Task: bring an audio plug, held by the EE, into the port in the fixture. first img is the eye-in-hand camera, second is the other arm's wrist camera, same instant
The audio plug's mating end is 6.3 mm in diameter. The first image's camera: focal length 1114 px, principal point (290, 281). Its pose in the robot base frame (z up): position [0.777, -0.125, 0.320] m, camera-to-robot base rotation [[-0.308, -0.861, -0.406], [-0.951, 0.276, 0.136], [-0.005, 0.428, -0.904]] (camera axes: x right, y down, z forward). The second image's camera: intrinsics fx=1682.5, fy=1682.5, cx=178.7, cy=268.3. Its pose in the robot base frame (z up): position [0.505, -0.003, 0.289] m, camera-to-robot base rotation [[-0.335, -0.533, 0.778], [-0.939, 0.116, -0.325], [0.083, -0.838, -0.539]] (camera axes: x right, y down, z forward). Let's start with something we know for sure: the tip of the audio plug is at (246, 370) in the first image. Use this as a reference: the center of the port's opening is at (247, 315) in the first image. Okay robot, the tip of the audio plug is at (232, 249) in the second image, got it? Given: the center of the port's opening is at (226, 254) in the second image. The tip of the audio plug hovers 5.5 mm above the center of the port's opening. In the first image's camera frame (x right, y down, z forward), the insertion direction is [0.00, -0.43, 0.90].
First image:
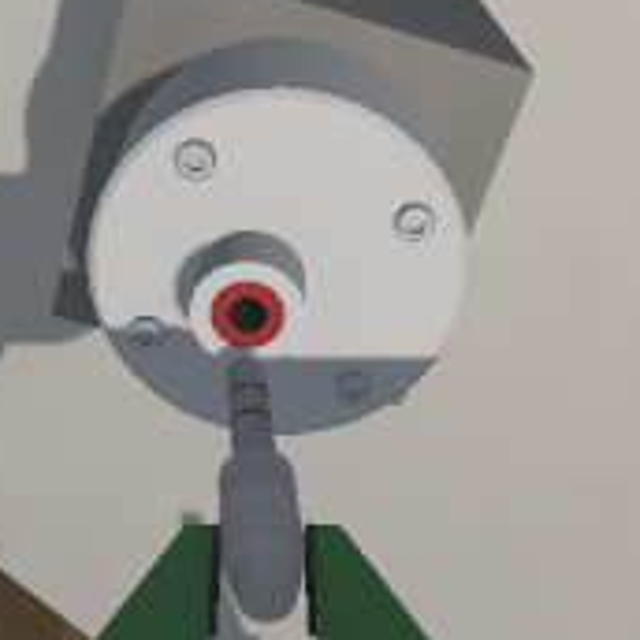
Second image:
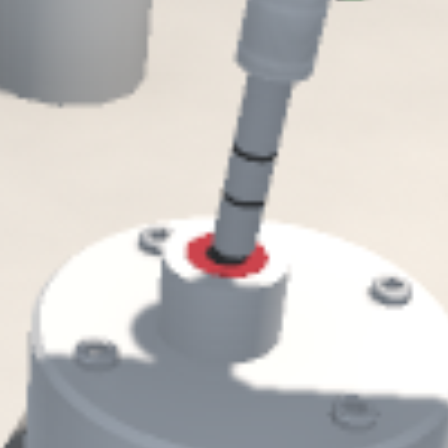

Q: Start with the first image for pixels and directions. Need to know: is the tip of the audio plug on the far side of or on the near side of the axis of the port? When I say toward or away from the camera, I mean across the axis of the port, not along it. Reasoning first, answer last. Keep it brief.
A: The first image: leading end at (246, 370), port at (247, 315)
The second image: leading end at (232, 249), port at (226, 254)
Let g be the gap along the axis, d the offset away from the first image's camera, and s the offset to the right in the first image
s ≈ 0.5 mm
In the first image it looks 9.1 mm out along the axis: 0.46 g + 0.89 d = 9.1
In the second image it looks 0.8 mm out along the axis: 0.85 g - 0.53 d + 0.01 s = 0.8
Solving: g = 5.5 mm, d = 7.4 mm
Answer: Far side

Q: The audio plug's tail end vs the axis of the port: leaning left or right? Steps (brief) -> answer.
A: Leading end at (246, 370)
50 mm back along its center line: (265, 575)
If it were straight, that would be at (229, 574)
The difference has a component of 36.1 px right
At about 8.13 px/mm, that's 36.1 / 8.13 = 4.4 mm
Its tail end leans asin(4.4 / 50) = 5° that way, so its leading end points left
Answer: Right

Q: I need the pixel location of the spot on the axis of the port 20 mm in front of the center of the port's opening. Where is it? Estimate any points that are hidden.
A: (242, 376)

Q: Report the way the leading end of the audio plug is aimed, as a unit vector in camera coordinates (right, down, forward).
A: [-0.08, -0.43, 0.90]

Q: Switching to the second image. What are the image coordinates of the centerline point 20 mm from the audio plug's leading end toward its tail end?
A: (259, 128)

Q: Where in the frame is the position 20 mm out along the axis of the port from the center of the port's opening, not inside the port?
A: (240, 136)

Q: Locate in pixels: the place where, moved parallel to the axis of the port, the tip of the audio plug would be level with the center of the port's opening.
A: (228, 281)

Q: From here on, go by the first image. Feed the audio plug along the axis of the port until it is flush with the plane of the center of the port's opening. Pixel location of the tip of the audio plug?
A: (247, 354)

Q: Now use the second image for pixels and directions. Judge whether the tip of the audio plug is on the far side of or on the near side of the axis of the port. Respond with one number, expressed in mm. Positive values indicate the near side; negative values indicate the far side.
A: 7.3

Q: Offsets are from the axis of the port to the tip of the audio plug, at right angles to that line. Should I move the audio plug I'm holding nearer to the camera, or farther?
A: I should move it farther.
